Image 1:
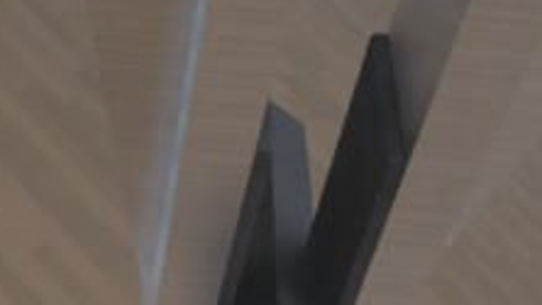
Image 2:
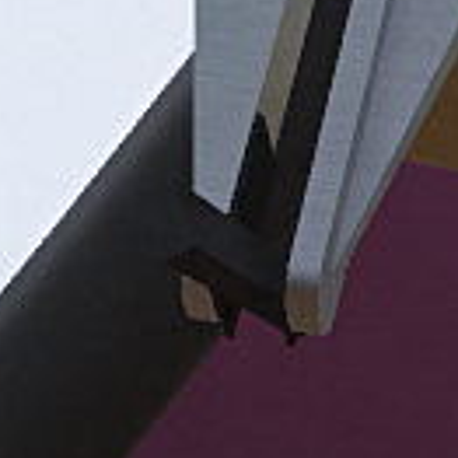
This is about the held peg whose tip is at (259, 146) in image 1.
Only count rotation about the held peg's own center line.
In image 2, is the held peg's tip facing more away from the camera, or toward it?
toward
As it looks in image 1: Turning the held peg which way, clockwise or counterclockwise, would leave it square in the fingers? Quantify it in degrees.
counterclockwise, 29.0°
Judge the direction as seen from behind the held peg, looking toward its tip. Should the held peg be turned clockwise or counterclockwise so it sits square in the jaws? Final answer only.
counterclockwise
